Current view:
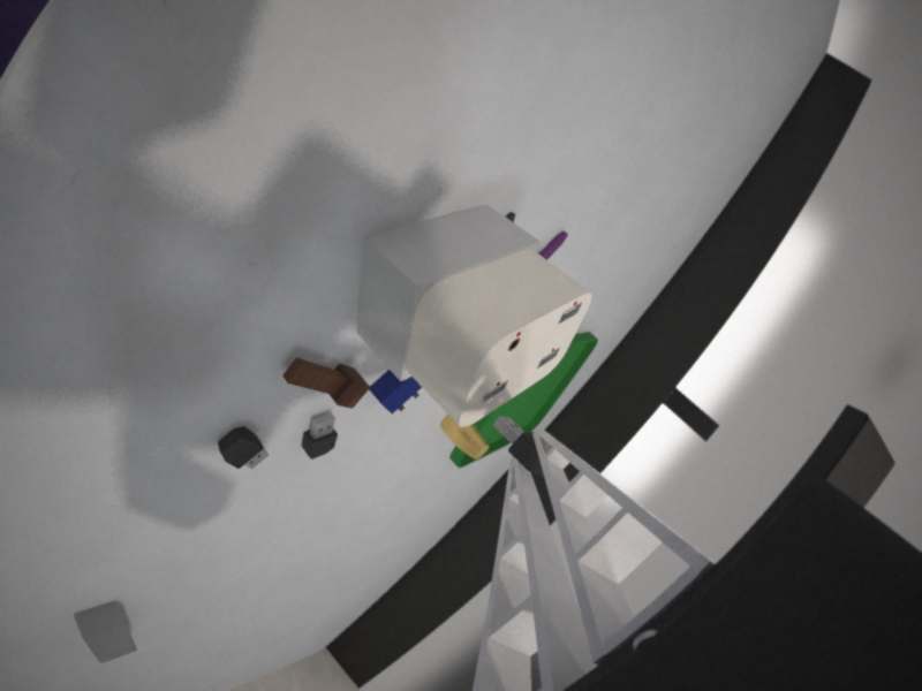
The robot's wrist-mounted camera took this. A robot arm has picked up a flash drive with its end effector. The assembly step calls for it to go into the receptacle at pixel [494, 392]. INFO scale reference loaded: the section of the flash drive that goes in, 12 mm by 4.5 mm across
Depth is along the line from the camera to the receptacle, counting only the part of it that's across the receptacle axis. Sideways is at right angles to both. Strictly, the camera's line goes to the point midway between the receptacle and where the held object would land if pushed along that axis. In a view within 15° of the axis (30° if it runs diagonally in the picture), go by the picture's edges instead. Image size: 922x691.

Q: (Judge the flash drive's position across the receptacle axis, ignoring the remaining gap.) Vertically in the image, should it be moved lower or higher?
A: Higher

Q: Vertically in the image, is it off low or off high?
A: Low

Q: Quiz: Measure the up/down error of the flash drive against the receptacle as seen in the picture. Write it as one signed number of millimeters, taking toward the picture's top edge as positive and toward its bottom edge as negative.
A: -6.5 mm

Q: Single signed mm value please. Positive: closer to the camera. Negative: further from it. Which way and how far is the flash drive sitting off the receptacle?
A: -11.2

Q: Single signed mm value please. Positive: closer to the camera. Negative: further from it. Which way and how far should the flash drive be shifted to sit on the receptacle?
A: 11.2

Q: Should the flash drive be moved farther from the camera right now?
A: No
